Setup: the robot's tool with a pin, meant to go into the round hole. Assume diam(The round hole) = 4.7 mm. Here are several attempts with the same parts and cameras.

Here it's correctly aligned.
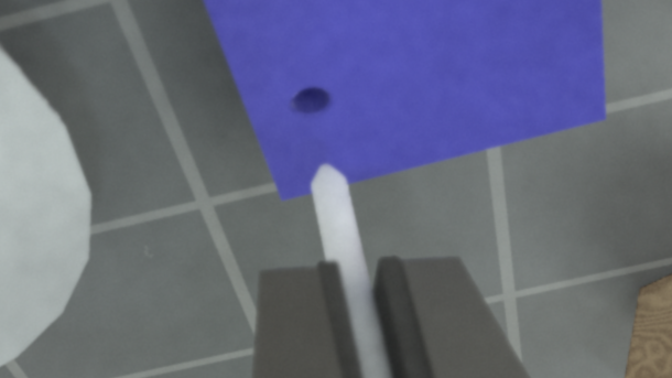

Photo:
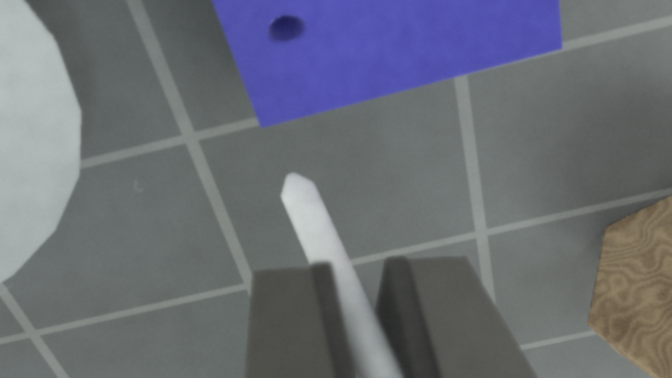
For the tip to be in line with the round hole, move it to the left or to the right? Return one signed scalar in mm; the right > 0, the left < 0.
2.9
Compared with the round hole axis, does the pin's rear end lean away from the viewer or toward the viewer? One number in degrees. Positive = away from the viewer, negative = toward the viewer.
-1
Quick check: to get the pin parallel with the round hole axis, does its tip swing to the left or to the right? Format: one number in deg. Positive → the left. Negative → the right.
-10
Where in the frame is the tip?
(291, 177)

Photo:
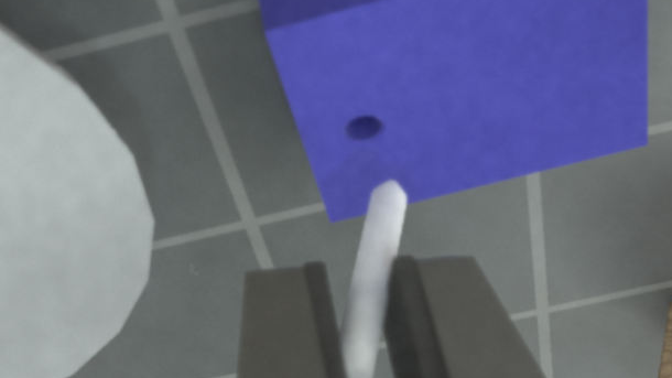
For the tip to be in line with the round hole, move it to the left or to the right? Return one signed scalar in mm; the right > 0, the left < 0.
-1.6
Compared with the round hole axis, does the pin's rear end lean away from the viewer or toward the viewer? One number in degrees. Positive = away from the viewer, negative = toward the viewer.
-13
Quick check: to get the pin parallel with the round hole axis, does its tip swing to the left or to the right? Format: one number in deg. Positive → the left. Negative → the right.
17
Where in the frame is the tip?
(391, 184)

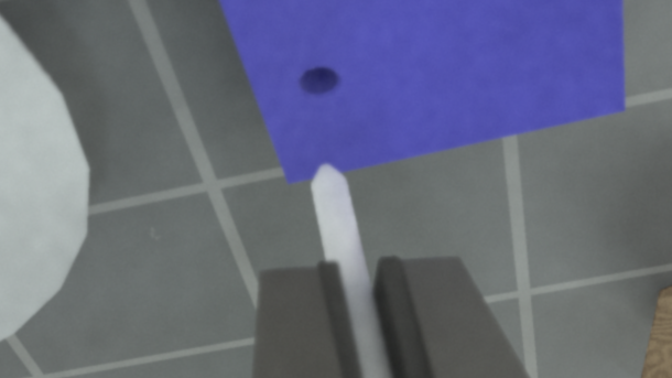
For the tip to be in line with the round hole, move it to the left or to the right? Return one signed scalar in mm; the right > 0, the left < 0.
0.8
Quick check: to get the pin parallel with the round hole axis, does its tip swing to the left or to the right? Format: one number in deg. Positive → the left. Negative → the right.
-3
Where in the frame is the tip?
(325, 168)

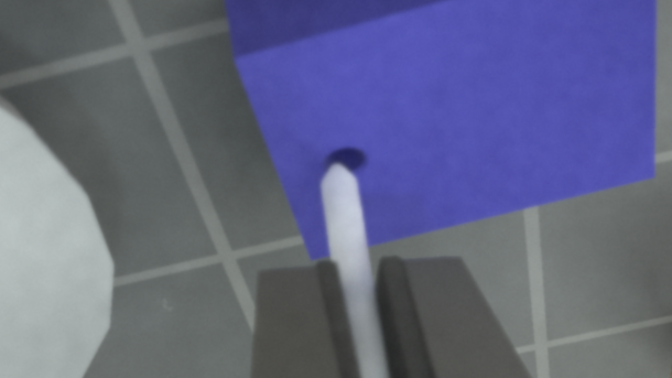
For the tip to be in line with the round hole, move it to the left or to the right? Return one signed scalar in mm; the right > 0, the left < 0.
1.1
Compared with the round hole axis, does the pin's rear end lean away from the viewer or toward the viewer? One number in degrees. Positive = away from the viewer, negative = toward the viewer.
-1
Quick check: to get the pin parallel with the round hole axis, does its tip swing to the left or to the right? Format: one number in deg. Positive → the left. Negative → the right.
3
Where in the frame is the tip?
(336, 167)

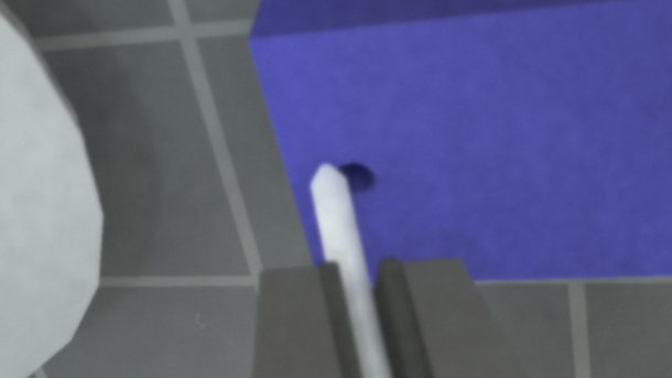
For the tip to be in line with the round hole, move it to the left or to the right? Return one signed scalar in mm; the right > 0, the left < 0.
3.5
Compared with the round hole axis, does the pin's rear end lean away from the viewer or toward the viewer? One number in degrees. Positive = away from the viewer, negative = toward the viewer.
7
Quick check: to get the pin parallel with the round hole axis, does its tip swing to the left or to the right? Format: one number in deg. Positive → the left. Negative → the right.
-18
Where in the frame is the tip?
(325, 168)
